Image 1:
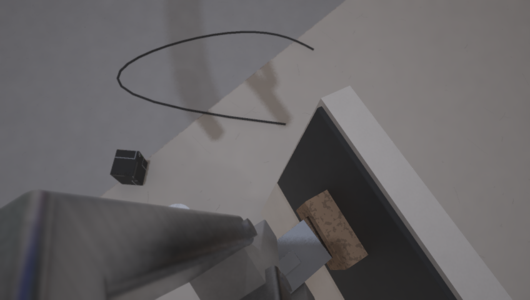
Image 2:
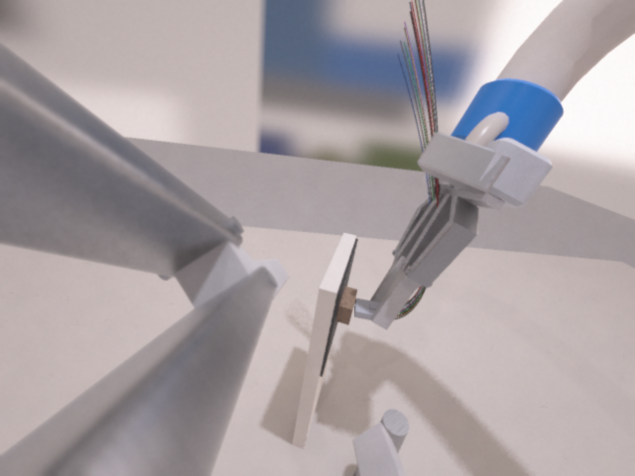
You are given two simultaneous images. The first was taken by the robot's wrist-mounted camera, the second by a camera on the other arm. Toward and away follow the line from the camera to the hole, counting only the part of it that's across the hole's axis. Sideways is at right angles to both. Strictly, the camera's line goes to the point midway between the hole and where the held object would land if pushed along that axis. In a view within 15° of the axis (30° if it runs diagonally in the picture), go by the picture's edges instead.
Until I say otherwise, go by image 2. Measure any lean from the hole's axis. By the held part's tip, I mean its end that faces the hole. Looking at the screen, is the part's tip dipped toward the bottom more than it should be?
Yes
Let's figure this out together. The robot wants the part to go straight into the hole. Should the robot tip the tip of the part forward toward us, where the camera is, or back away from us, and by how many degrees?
Back away from us, 5 degrees.
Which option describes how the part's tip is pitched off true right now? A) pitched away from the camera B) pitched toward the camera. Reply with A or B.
B
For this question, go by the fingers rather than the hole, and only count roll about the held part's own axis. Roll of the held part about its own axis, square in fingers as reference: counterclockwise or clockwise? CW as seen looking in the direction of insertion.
counterclockwise
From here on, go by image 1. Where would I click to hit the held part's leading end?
(315, 238)
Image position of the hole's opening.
(318, 237)
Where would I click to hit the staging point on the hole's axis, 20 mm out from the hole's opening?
(278, 261)
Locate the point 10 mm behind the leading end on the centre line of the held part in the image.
(298, 253)
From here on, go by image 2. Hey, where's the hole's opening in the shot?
(353, 306)
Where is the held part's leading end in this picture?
(354, 307)
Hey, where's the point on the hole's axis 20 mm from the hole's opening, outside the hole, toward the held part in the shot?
(375, 313)
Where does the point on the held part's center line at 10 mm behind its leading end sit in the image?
(365, 309)
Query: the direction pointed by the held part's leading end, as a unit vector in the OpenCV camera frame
[-0.98, -0.17, 0.09]
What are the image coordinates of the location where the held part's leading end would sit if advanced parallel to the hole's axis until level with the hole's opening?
(353, 306)
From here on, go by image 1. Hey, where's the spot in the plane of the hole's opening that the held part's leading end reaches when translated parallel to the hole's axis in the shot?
(318, 237)
